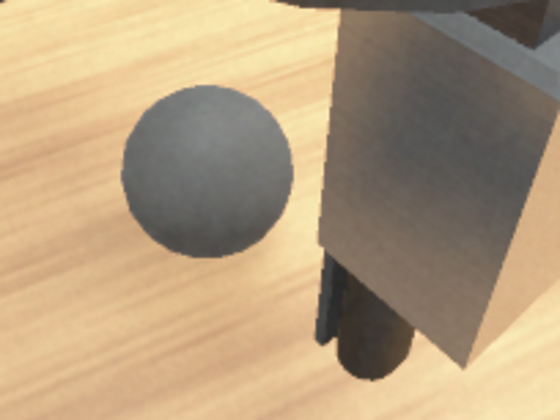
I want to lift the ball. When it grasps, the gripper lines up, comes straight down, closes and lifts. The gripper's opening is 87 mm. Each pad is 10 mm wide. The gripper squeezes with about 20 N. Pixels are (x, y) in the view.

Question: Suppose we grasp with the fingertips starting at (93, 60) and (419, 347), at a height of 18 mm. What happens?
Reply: It's held firmly, and lifts cleanly.
